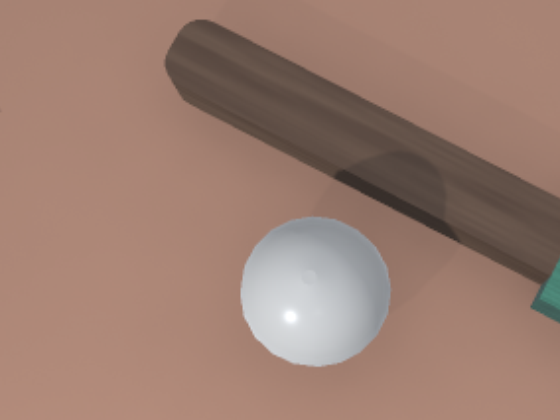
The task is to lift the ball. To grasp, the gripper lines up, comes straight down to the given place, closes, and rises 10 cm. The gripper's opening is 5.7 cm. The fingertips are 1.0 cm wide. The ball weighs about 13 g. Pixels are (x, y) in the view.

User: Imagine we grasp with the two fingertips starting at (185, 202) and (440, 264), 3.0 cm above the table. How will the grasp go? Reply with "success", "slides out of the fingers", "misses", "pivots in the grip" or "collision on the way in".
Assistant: slides out of the fingers
